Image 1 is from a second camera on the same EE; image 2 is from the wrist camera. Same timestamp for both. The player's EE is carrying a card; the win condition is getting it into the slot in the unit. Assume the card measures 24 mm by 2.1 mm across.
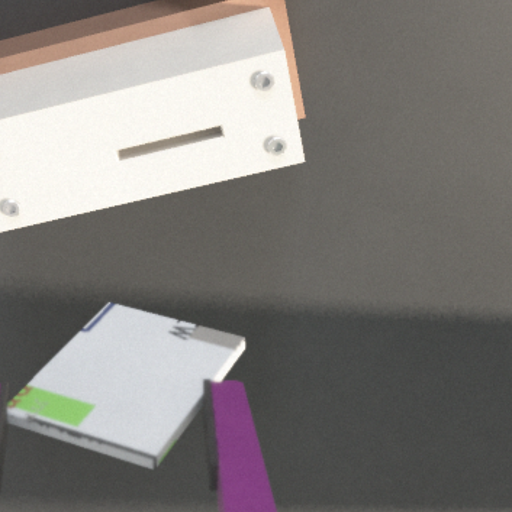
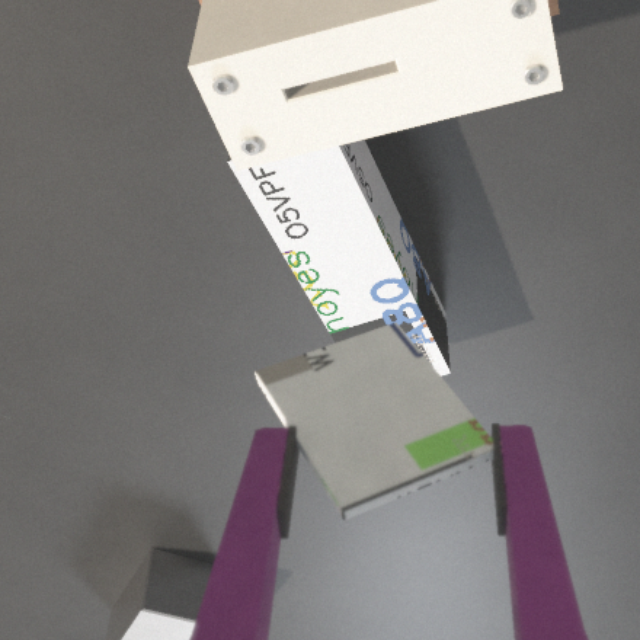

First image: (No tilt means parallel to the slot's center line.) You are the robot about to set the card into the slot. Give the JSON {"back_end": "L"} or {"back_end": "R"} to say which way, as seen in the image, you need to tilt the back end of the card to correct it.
{"back_end": "R"}
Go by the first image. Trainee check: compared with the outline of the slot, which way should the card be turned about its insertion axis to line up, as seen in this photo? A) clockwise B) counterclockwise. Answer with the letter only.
B
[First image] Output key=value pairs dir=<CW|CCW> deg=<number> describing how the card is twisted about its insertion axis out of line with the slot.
dir=CW deg=14
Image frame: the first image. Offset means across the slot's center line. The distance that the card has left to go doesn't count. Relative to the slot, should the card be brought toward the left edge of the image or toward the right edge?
It should be brought toward the left edge.
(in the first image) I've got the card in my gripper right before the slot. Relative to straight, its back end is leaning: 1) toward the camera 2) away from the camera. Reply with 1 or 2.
2
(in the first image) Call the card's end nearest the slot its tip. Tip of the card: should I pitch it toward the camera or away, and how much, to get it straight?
Away, 3°
